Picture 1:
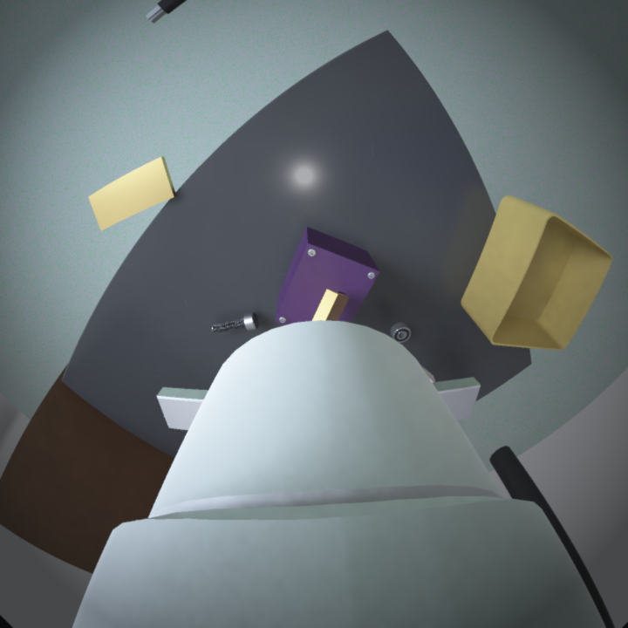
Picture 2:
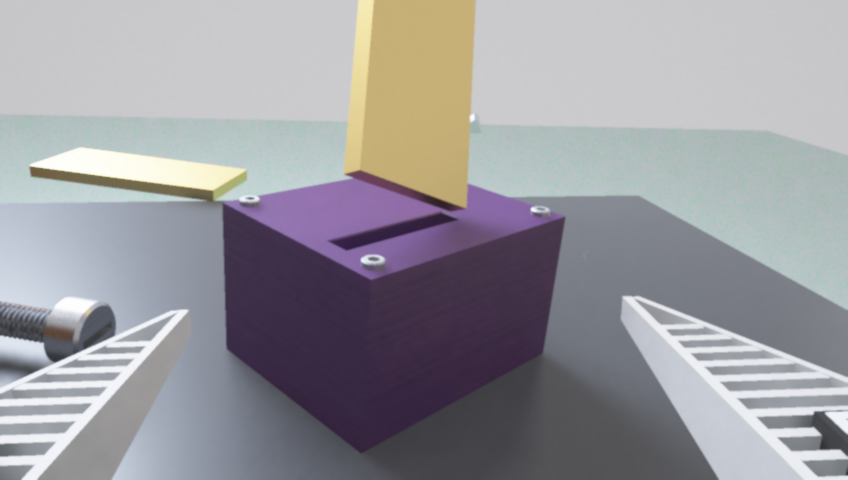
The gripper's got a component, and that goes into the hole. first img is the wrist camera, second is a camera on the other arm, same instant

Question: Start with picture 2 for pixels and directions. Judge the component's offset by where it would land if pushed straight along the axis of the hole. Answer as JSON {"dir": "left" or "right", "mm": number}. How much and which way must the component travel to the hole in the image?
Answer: {"dir": "left", "mm": 2.1}
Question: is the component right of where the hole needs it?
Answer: yes
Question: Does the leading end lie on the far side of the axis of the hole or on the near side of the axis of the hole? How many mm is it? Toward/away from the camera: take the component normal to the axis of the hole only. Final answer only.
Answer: Far side, 0.7 mm
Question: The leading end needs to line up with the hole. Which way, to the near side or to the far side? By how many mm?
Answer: Near side, 0.7 mm
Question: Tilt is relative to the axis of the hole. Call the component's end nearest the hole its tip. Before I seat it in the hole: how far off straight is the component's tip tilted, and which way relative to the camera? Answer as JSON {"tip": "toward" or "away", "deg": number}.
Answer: {"tip": "toward", "deg": 34}
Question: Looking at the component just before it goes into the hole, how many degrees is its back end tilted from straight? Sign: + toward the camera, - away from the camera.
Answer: -34°
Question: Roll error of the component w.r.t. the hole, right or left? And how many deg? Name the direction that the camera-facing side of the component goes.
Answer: Left, 1 degree
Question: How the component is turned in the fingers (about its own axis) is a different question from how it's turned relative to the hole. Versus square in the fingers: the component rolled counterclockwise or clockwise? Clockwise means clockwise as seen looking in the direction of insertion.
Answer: Clockwise
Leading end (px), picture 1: (335, 317)
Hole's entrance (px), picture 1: (332, 312)
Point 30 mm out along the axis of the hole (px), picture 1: (336, 333)
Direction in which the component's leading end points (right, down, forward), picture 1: [0.17, -0.02, 0.99]
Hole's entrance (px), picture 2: (398, 229)
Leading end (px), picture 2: (409, 193)
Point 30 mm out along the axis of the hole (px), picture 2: (406, 118)
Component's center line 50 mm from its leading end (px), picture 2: (420, 22)
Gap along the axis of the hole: 10.0 mm
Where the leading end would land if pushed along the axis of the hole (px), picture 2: (406, 228)
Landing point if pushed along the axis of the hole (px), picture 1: (334, 311)
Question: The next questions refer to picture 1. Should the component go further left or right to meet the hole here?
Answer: left
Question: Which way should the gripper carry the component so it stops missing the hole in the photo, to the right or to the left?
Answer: It should carry it to the left.
